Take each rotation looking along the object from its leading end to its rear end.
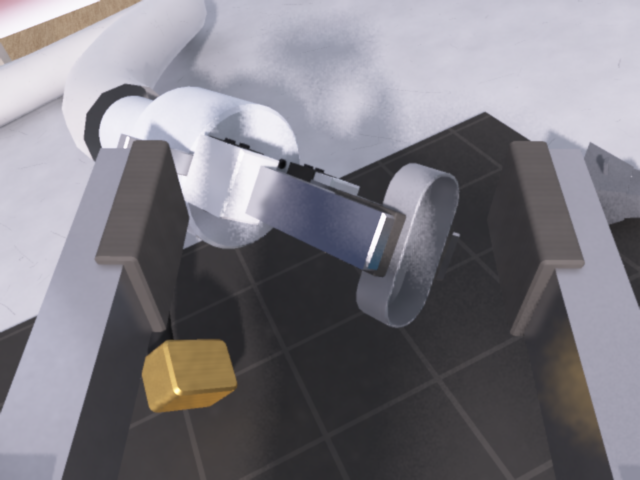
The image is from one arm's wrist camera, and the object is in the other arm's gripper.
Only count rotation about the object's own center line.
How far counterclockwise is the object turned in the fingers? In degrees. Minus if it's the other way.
5
